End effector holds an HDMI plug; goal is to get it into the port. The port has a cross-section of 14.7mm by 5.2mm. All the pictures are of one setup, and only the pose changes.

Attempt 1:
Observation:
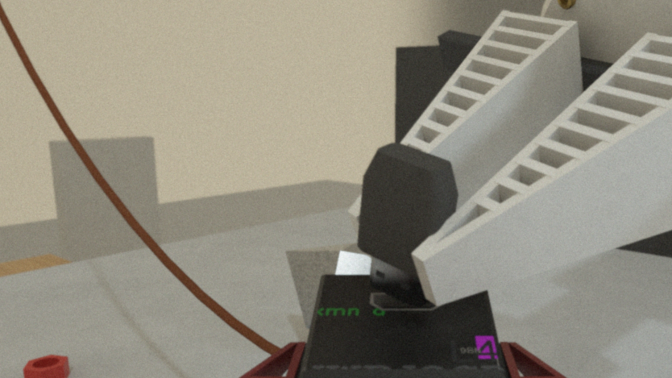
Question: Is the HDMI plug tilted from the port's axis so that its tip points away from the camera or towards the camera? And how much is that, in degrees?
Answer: away, 0.3°
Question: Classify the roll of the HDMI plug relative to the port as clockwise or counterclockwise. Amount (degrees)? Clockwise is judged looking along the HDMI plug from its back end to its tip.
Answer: clockwise, 35.0°
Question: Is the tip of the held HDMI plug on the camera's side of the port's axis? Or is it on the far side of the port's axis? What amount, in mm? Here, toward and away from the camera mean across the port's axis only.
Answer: camera's side, 1.0 mm

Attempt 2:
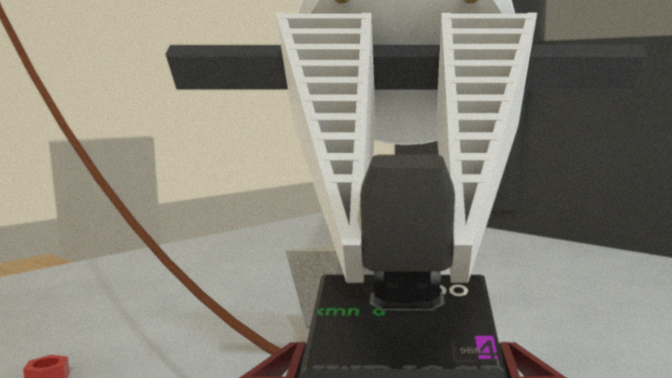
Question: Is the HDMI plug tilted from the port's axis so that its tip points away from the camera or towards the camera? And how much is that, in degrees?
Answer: 0.0°
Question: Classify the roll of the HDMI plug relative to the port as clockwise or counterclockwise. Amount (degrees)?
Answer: 0.0°
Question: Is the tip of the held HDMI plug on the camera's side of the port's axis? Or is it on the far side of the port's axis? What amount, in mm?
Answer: 0.0 mm

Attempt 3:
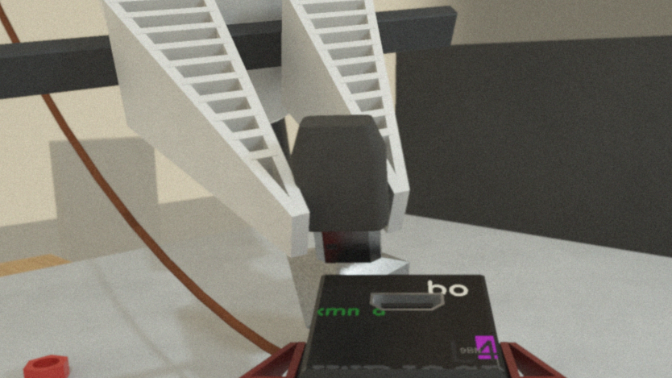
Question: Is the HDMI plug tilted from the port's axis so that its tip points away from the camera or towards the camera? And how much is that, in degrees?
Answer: away, 0.2°
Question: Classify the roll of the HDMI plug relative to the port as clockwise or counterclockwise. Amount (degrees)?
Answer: clockwise, 2.4°
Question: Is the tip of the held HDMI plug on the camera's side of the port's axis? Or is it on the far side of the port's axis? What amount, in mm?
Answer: far side, 6.0 mm

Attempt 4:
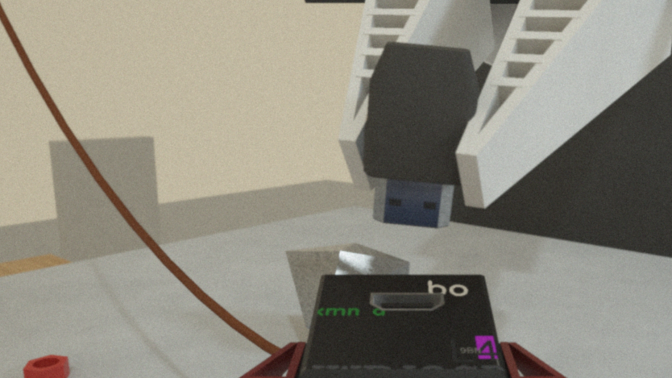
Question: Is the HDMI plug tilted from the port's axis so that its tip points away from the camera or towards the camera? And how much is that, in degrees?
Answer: towards, 7.5°
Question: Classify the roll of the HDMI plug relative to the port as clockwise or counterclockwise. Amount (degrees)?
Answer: clockwise, 2.9°
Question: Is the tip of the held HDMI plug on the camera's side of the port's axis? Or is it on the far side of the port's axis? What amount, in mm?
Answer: camera's side, 9.0 mm

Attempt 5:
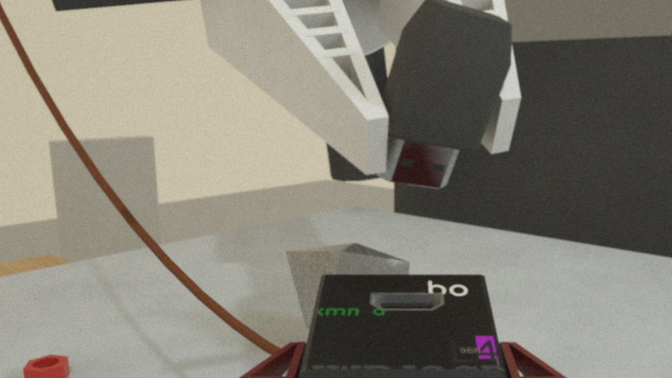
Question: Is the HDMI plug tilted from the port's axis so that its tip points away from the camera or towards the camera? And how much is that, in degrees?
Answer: towards, 0.6°
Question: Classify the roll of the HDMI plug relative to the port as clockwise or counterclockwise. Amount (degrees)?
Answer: counterclockwise, 18.4°
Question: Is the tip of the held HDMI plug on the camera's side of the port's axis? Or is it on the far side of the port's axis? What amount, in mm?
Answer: camera's side, 5.6 mm

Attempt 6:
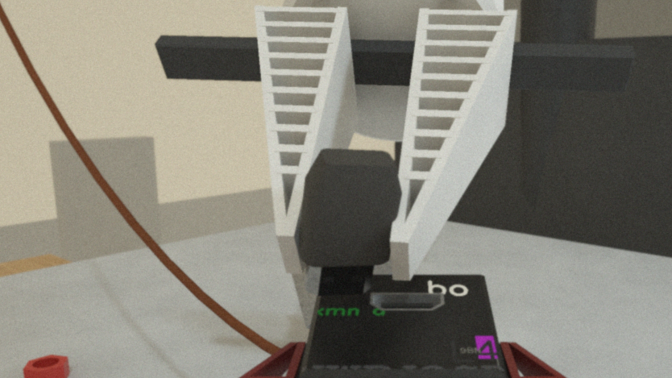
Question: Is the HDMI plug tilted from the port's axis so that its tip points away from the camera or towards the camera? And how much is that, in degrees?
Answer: away, 2.4°
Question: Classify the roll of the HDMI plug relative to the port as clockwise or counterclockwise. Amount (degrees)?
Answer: counterclockwise, 17.6°
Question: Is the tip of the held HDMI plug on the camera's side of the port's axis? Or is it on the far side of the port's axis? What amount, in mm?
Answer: far side, 1.4 mm

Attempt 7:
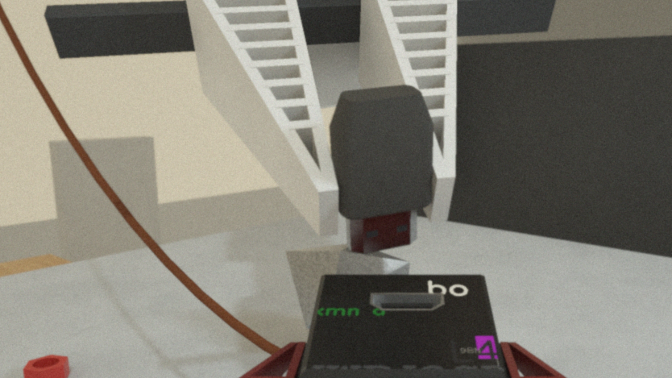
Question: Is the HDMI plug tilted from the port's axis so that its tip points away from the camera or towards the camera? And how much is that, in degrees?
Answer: 0.0°
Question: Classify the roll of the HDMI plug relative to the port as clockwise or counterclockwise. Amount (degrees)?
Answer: counterclockwise, 21.3°
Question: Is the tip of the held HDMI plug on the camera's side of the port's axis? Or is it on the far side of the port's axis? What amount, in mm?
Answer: camera's side, 1.6 mm
